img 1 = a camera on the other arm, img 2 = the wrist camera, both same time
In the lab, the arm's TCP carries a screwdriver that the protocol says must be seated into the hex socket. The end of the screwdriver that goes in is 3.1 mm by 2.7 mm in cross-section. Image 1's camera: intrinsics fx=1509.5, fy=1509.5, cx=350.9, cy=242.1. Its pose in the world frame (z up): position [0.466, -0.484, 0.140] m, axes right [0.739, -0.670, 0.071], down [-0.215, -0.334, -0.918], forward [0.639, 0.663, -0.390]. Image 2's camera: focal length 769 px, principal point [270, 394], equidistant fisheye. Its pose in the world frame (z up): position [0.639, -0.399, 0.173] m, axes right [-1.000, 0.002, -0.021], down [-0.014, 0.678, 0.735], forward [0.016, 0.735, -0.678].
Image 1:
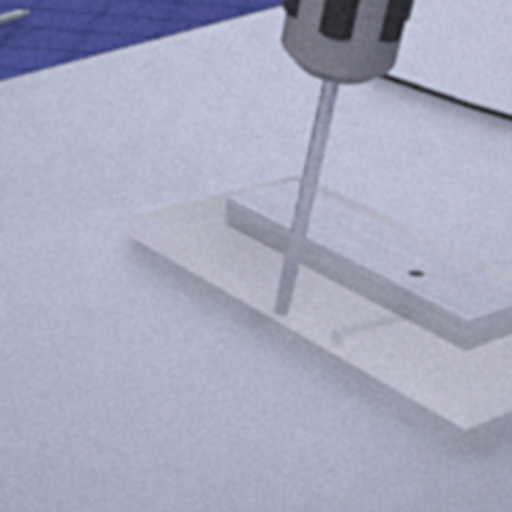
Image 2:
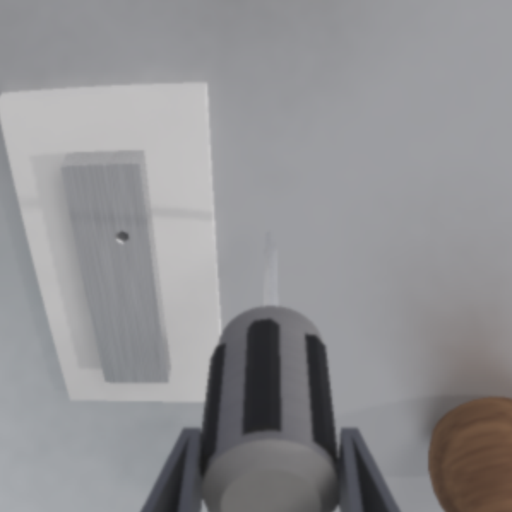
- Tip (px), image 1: [280, 312]
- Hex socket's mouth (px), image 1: [416, 273]
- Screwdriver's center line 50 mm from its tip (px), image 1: [329, 90]
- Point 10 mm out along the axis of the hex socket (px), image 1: [420, 230]
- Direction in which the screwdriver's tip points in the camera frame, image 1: [-0.20, 0.82, 0.54]
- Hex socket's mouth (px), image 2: [122, 236]
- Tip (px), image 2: [270, 235]
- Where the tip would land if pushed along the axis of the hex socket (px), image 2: [270, 230]
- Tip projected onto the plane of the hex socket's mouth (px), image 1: [280, 322]
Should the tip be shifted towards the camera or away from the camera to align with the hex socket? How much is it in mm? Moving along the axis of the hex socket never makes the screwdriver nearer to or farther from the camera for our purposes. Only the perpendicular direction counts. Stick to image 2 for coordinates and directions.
Away, 10 mm
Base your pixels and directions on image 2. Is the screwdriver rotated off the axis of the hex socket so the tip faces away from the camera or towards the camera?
Away
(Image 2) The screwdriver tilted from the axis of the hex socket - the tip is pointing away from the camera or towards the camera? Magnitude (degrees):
Away, 13°
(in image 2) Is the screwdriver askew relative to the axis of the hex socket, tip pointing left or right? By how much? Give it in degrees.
Right, 1°
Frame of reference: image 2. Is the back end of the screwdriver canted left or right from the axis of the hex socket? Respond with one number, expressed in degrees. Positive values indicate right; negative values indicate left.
-1
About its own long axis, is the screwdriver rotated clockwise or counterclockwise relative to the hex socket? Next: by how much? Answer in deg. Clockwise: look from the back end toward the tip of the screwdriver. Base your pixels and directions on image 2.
Unclear from this view: somewhere between 22° clockwise and 22° counterclockwise. I'd look again from closer, or from another side.
